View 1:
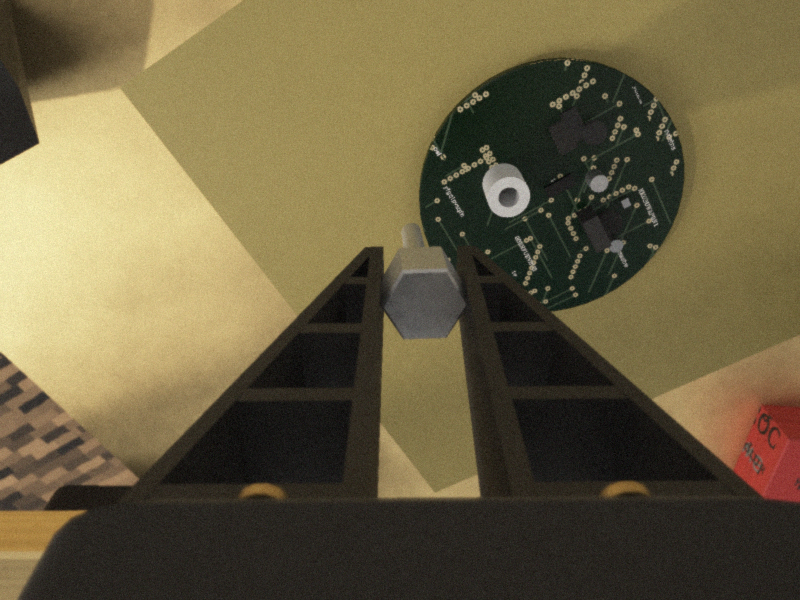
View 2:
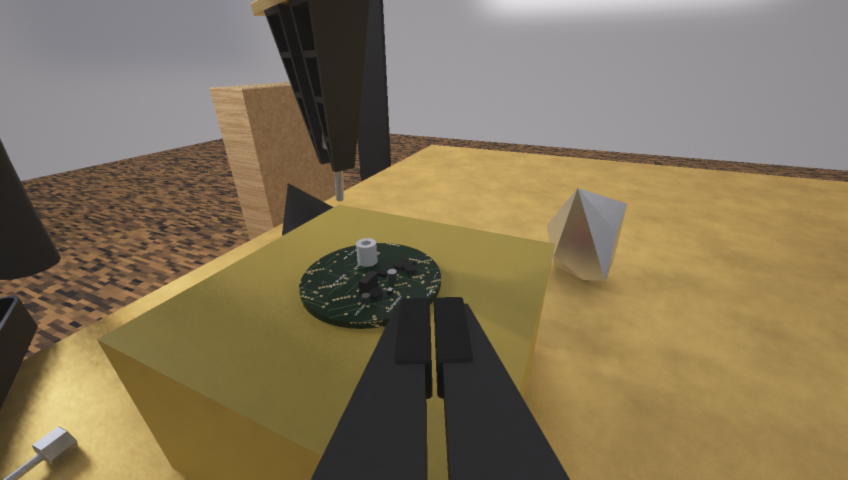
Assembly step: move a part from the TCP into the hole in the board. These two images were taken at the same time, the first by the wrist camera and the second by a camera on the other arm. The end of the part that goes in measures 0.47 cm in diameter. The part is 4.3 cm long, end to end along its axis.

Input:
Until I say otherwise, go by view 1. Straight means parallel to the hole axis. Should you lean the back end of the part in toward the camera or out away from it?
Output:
away
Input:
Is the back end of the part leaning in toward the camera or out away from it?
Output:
toward
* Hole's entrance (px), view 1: (508, 197)
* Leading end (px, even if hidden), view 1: (411, 231)
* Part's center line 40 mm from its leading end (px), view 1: (423, 299)
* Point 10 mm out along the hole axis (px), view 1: (514, 210)
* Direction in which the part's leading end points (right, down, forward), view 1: [-0.04, -0.42, 0.91]
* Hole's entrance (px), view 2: (366, 242)
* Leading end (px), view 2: (339, 200)
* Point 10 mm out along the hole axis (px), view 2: (364, 226)
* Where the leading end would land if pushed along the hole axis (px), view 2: (343, 227)
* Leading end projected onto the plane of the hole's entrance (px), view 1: (410, 205)
